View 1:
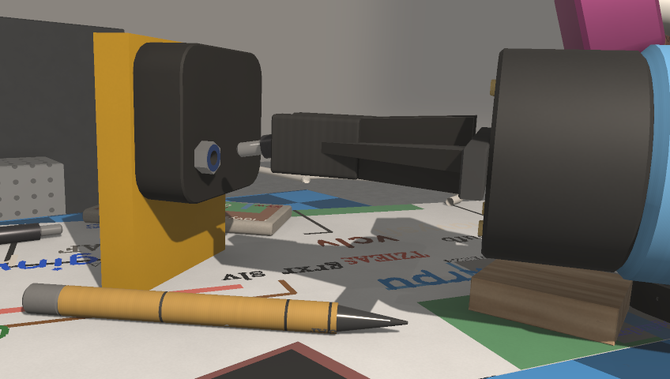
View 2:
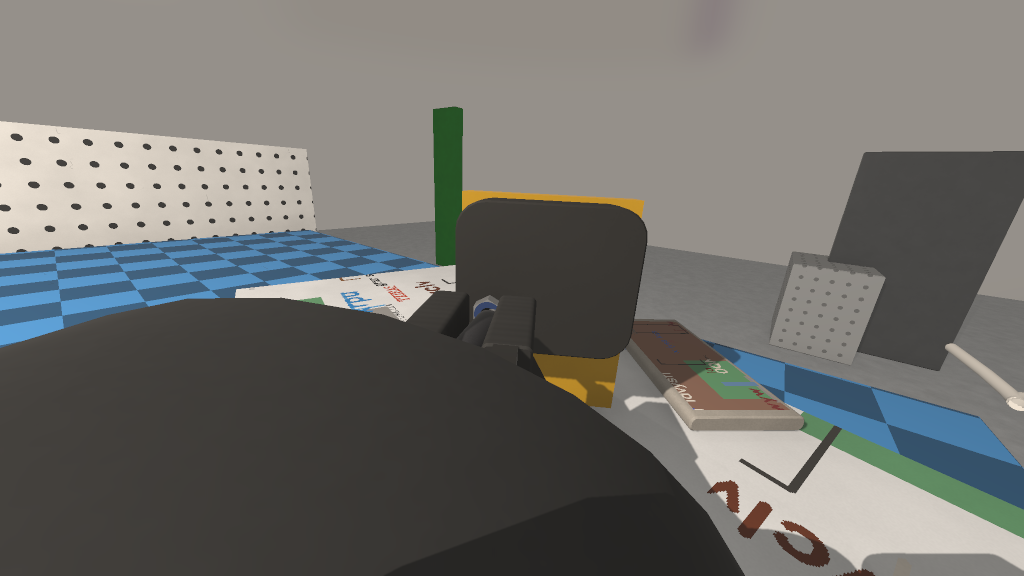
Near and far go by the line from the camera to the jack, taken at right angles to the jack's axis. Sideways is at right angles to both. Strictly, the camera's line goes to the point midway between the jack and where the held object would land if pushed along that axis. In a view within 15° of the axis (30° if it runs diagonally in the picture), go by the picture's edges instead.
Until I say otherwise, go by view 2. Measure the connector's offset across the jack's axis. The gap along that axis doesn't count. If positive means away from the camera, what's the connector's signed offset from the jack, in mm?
-4.2 mm

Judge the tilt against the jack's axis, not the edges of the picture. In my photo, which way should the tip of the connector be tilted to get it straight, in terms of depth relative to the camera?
Toward the camera

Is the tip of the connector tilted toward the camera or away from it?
away

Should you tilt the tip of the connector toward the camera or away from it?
toward

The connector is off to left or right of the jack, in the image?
Right
